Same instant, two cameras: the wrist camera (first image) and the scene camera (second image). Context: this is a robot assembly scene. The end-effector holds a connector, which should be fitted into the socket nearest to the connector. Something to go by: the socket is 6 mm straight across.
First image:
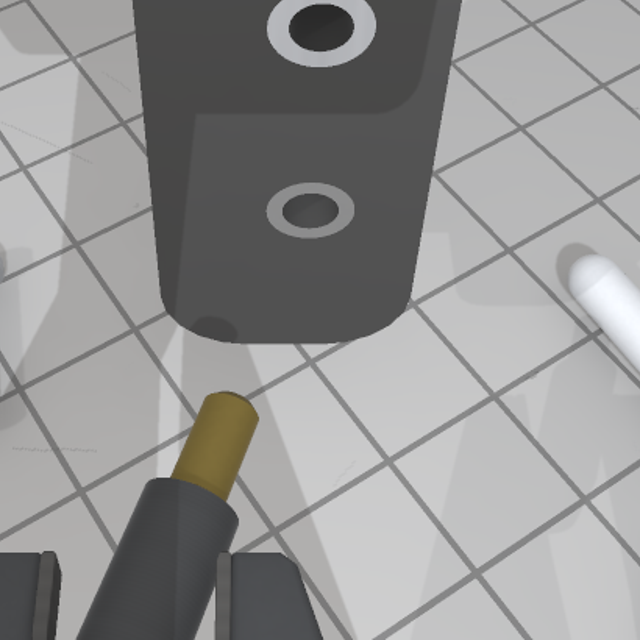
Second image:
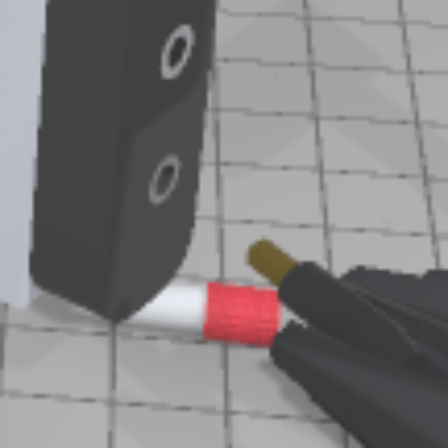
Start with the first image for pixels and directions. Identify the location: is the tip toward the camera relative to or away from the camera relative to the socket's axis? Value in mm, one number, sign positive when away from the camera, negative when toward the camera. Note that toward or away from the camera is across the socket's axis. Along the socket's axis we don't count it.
0.1
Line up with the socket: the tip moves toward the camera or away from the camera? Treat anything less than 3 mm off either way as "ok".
ok
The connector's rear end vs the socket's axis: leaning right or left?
Left
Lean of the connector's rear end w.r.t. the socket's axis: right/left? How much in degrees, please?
Left, 20 degrees
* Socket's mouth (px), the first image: [310, 210]
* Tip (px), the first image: [234, 403]
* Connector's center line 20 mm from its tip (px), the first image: [151, 600]
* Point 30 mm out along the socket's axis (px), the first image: [321, 470]
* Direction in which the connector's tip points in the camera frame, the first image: [0.34, -0.71, 0.62]
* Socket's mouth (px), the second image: [164, 179]
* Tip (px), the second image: [256, 250]
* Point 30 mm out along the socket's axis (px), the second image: [318, 244]
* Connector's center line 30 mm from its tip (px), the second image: [378, 344]
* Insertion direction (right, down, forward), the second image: [-0.72, -0.33, 0.61]
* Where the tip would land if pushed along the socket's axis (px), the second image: [139, 200]
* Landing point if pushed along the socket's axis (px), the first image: [236, 212]
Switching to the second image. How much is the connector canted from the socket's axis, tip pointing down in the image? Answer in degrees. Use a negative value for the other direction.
-12
